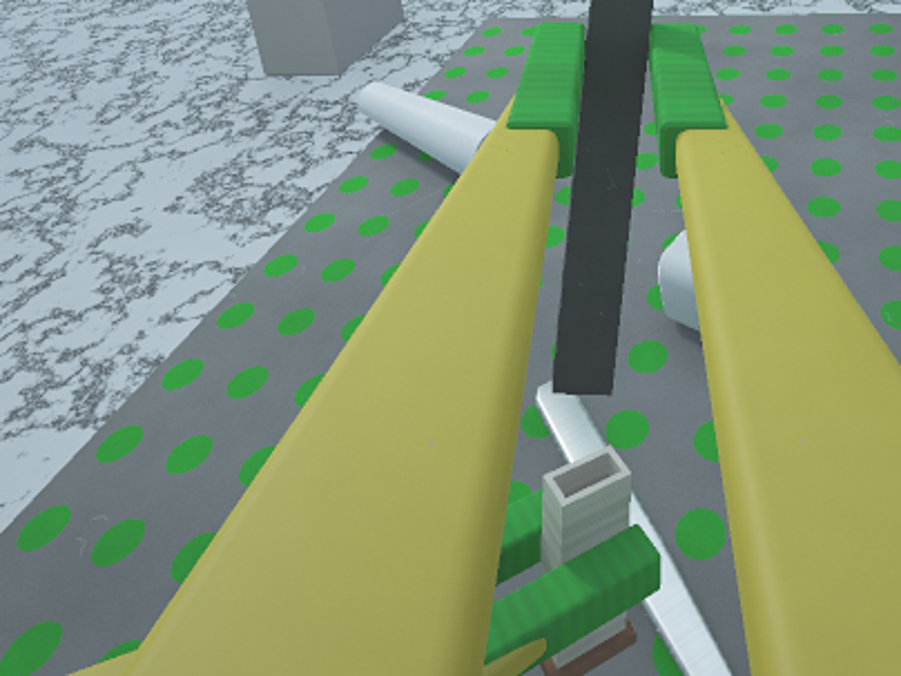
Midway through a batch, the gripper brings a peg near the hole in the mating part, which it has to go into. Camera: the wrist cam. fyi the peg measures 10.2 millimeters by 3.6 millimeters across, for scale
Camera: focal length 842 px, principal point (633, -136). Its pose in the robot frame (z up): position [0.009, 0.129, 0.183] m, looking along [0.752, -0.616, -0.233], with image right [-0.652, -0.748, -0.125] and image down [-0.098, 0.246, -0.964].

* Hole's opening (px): (587, 474)
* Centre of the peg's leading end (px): (581, 387)
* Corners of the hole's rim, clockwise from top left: (552, 477), (607, 452), (622, 471), (565, 498)
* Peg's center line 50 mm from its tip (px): (611, 99)
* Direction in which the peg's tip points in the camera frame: [-0.10, 0.99, 0.05]
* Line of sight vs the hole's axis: 48.4 deg
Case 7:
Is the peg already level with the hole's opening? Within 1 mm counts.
No
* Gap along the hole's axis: 22.2 mm
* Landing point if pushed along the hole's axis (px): (577, 507)
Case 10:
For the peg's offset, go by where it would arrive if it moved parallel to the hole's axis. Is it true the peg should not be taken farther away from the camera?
No
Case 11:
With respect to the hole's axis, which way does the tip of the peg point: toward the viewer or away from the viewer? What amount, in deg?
Toward, 2.6 deg
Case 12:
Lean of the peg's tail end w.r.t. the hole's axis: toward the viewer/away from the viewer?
Away
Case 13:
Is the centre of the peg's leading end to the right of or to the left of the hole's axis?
Left
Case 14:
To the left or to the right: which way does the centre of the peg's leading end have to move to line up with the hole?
Right
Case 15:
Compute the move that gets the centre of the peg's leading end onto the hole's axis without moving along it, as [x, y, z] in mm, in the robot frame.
[4.5, -5.5, -1.2]
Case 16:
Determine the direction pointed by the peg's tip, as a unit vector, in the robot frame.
[0.01, 0.29, -0.96]
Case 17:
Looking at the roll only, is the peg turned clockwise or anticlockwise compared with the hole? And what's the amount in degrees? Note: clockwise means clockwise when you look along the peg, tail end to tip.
Clockwise, 26.5 deg
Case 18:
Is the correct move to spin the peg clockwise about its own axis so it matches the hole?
No
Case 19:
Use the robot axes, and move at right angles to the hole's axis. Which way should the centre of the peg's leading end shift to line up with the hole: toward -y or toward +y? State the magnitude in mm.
-y, 5.5 mm
